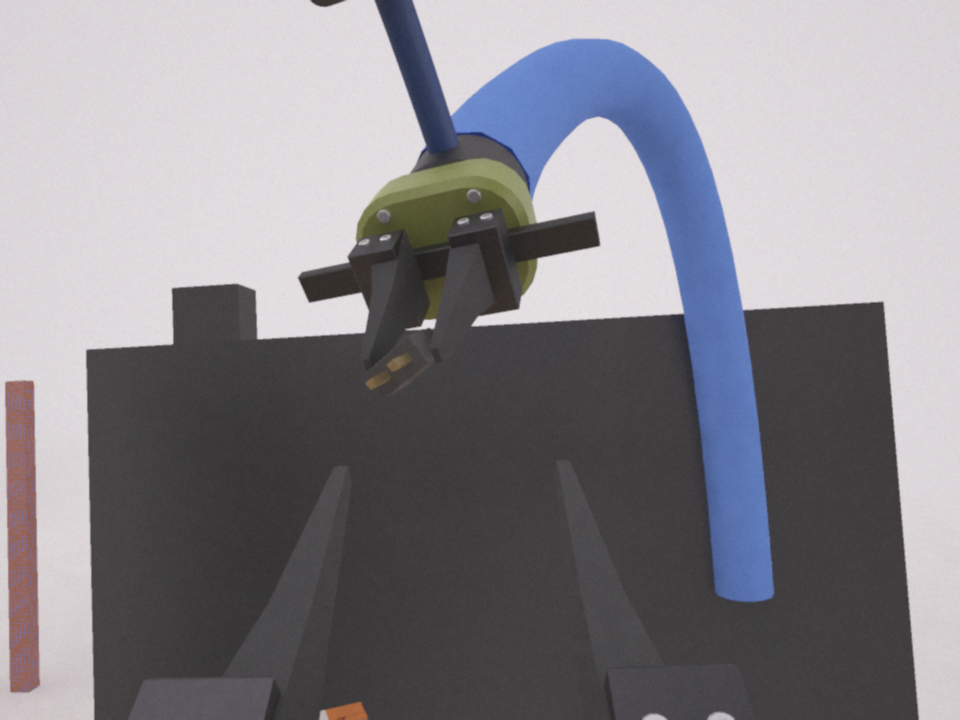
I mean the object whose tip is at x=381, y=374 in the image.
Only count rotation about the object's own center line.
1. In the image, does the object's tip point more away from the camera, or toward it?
toward
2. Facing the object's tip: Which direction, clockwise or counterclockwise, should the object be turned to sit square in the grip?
clockwise
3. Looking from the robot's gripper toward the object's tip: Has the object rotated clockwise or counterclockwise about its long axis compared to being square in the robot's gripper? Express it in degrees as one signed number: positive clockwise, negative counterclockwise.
29
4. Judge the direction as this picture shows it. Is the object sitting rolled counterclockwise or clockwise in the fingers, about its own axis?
counterclockwise
